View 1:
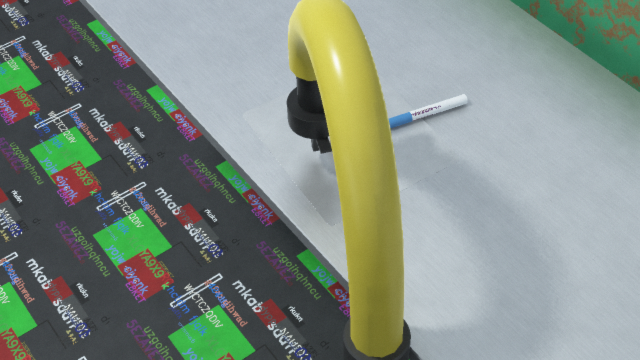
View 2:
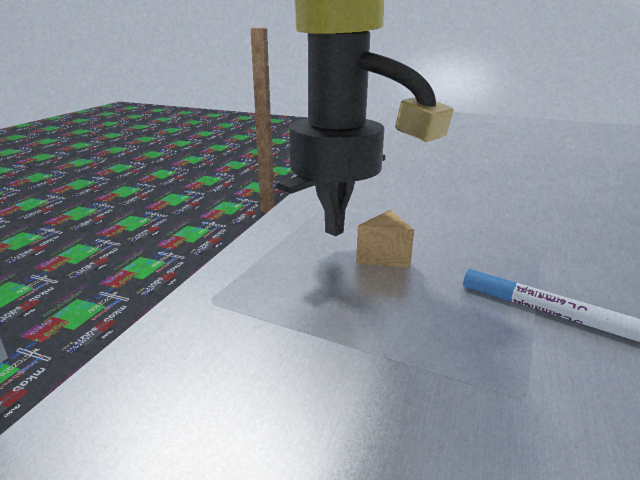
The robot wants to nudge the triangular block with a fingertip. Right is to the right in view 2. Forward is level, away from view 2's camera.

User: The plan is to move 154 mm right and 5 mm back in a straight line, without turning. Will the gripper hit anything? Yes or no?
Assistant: Yes
